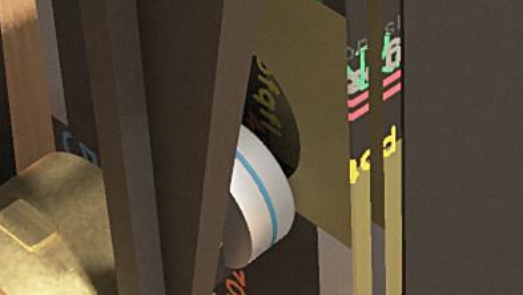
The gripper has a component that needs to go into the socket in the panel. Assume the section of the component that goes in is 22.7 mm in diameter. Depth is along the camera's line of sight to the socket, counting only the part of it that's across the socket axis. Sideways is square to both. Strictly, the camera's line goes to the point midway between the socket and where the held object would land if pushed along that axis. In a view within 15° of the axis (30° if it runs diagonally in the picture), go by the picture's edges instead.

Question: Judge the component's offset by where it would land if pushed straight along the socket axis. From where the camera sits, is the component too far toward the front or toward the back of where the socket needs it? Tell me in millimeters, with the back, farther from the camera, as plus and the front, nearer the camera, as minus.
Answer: +8.7 mm

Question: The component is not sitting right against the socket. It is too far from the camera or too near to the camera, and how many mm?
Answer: Too far from the camera, by 8.7 mm.

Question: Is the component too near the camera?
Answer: No

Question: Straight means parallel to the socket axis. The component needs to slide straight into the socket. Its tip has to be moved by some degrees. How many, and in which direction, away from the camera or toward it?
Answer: 2 degrees, away from the camera.

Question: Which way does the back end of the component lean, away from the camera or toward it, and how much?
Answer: Away from the camera, 2 degrees.

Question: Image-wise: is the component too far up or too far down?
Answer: Too far down

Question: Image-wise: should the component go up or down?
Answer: Up

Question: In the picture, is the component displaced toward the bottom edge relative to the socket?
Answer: Yes

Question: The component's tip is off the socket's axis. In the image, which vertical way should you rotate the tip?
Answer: Down

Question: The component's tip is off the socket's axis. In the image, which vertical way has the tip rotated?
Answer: Up

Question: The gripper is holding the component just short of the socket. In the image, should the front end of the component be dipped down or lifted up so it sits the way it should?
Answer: down
